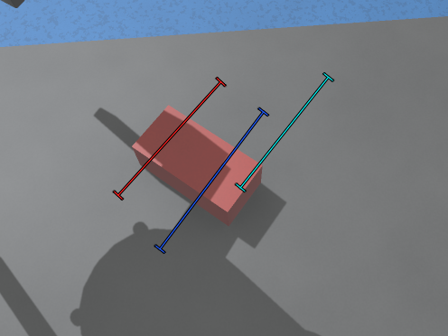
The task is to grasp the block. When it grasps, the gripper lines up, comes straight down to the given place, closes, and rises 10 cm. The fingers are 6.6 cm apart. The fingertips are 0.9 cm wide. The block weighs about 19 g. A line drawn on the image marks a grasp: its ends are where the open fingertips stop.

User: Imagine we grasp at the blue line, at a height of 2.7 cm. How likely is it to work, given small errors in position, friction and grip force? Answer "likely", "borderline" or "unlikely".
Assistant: unlikely
